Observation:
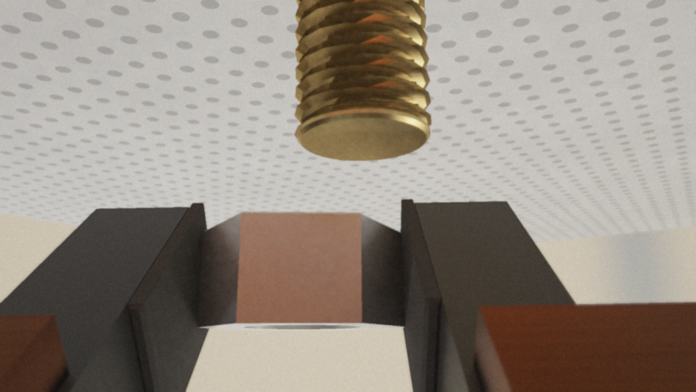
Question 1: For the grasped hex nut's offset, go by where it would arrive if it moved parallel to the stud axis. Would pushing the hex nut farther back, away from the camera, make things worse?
Yes
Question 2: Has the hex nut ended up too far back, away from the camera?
Yes
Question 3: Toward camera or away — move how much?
20 mm toward the camera.
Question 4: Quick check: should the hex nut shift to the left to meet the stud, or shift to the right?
It should shift to the right.
